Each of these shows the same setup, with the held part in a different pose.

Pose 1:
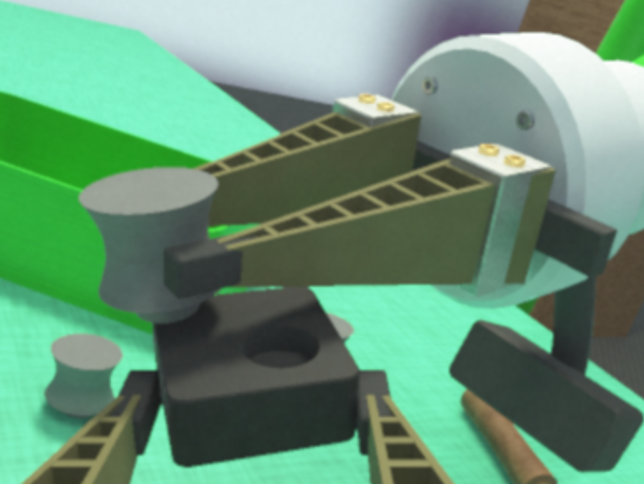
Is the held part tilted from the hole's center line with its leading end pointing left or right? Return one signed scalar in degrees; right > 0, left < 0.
4
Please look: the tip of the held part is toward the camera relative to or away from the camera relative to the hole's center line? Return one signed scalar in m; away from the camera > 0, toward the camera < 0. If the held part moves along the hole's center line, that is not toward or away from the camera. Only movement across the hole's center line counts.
0.017
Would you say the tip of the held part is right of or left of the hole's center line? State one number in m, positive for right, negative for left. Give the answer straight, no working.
-0.024
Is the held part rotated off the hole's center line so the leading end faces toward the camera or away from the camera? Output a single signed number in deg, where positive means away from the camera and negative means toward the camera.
-1
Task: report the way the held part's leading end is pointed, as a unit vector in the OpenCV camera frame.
[0.05, 0.88, 0.47]
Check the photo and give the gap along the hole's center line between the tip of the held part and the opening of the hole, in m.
0.001 m

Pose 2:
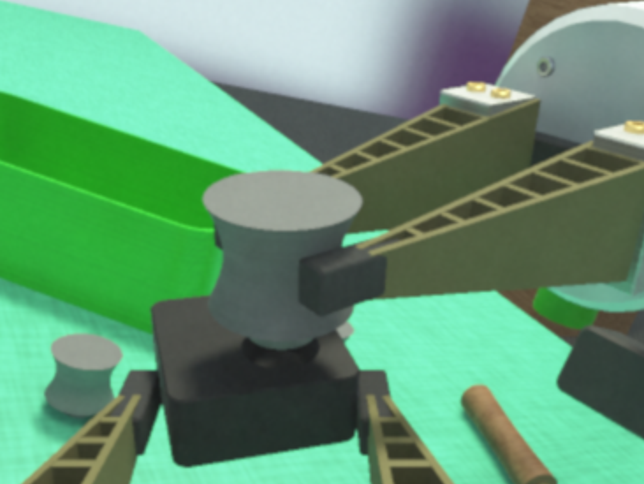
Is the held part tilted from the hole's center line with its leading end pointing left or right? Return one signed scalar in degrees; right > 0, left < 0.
0
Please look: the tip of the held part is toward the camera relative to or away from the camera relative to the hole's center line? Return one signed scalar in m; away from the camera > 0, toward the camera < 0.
-0.005
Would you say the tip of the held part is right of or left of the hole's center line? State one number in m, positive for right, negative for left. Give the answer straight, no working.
0.000
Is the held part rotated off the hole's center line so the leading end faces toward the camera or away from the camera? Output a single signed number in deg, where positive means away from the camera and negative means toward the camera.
1
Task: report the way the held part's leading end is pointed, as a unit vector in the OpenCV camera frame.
[-0.03, 0.86, 0.50]
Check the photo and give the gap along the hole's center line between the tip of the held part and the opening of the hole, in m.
0.007 m

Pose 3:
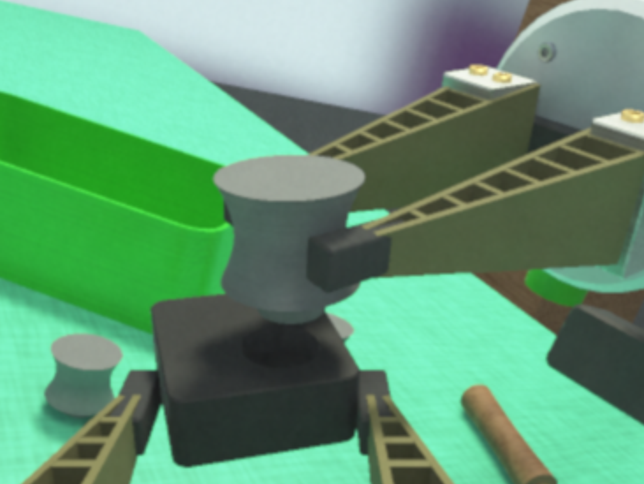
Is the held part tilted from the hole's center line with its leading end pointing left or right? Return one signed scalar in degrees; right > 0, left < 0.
2
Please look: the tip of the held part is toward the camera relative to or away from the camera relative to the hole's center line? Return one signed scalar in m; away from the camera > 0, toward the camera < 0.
0.002
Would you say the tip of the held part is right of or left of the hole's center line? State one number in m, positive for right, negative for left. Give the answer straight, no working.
0.002
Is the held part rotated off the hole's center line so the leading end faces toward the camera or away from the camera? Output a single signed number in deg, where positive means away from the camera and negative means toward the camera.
-2
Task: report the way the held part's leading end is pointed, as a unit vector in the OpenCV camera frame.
[0.00, 0.89, 0.46]
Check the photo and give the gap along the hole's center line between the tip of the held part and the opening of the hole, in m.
0.008 m

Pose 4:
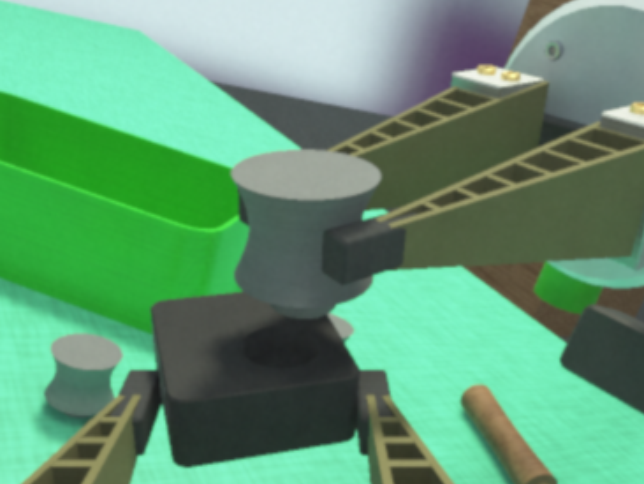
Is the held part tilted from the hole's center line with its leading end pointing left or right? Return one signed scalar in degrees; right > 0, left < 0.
0
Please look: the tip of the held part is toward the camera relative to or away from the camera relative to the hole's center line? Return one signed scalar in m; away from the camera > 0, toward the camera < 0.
0.003
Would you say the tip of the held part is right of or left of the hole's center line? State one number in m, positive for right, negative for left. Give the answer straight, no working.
0.004
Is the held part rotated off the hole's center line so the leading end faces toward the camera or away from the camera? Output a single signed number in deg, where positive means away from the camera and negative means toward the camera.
0
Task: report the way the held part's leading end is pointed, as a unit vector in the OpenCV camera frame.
[-0.03, 0.87, 0.49]
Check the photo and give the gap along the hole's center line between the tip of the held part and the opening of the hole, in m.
0.009 m

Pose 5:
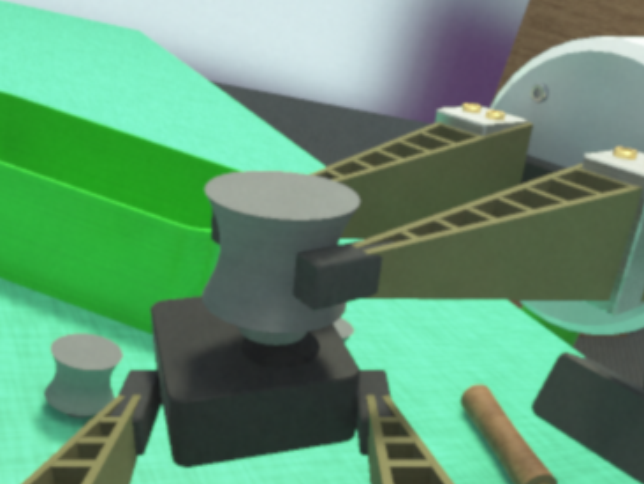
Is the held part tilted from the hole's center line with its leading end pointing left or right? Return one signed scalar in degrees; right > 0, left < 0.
-4
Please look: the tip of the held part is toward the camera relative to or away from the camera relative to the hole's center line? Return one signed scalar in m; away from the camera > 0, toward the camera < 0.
-0.004
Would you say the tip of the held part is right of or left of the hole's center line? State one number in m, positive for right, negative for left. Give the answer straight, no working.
-0.002
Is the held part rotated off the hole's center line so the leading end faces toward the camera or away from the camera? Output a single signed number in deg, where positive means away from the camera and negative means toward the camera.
-3
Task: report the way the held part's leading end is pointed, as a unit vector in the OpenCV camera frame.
[-0.09, 0.89, 0.44]
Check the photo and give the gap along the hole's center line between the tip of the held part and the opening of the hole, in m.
0.007 m

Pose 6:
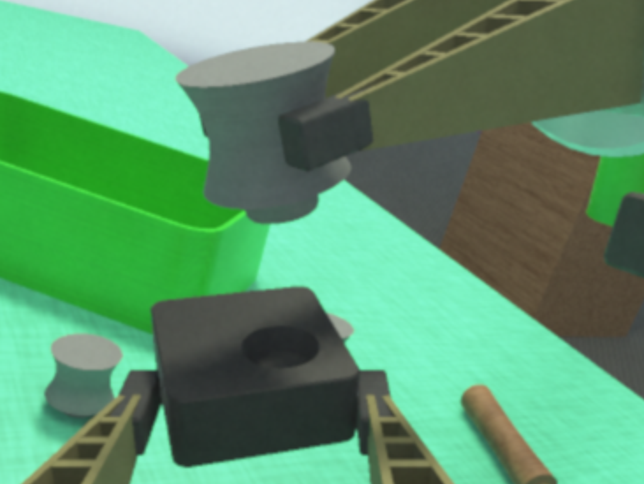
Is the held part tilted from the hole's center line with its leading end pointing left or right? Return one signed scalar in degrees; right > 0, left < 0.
11
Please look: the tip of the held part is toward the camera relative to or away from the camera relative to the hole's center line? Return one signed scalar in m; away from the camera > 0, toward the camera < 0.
0.003
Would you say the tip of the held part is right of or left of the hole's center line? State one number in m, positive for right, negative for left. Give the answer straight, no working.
0.000
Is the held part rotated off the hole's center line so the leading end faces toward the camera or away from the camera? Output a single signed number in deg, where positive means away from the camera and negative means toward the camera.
1
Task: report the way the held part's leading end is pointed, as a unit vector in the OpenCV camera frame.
[0.16, 0.85, 0.50]
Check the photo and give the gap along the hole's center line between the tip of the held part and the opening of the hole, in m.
0.029 m

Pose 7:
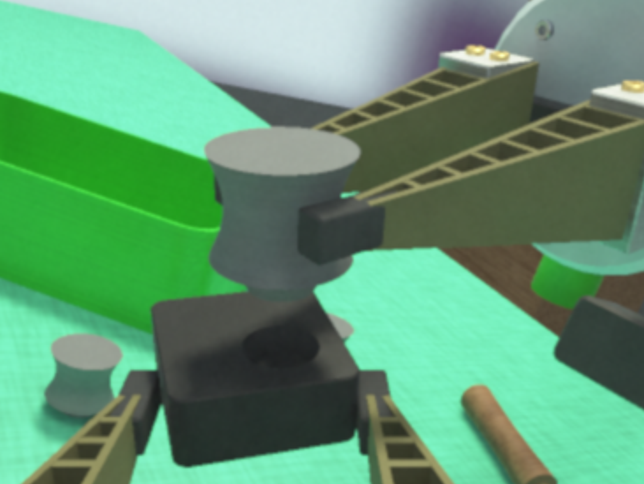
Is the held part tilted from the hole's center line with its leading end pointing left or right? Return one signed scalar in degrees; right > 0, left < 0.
0
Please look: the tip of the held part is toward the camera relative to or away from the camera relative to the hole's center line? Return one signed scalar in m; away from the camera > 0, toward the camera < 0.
0.000
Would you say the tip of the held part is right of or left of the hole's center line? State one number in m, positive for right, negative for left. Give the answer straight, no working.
0.000
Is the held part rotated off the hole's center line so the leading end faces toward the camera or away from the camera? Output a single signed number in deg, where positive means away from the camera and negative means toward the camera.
0
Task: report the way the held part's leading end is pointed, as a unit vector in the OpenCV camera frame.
[-0.03, 0.87, 0.49]
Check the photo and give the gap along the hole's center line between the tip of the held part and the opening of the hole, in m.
0.014 m

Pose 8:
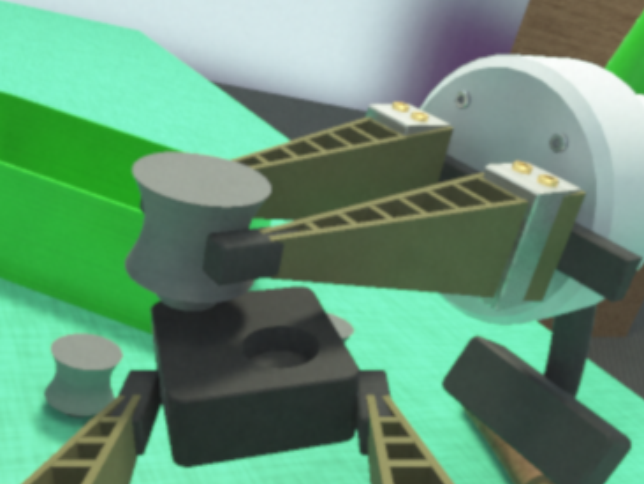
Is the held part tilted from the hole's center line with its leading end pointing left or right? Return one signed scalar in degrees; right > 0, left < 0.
-10
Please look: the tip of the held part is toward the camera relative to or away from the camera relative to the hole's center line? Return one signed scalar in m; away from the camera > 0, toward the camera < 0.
0.016
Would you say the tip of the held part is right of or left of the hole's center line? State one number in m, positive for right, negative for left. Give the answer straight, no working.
-0.019
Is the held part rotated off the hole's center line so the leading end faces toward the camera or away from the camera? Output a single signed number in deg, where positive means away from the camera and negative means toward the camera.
1
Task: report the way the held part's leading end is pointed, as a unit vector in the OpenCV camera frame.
[-0.20, 0.85, 0.48]
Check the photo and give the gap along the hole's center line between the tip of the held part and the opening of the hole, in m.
0.004 m
